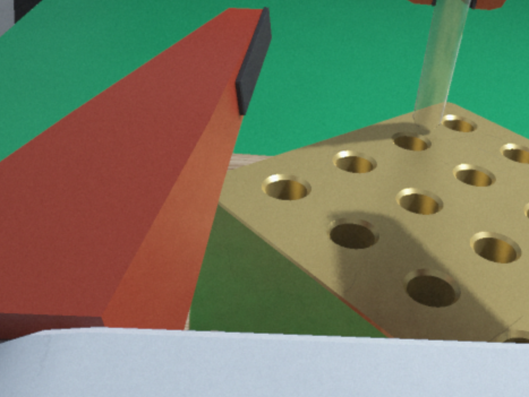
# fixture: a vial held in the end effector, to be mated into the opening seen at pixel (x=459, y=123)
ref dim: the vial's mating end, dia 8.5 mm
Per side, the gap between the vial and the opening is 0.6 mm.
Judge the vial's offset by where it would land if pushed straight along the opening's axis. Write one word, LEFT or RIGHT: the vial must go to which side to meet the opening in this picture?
RIGHT

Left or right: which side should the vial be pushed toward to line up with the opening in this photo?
right

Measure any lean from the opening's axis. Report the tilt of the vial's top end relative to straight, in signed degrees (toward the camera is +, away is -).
+23°

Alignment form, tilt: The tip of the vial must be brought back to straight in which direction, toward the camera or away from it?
The tip must be brought back 23° toward the camera.

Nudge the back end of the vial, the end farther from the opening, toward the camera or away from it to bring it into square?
Away from it

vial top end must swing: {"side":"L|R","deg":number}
{"side":"L","deg":2}

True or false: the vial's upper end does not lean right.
false

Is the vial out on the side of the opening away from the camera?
No
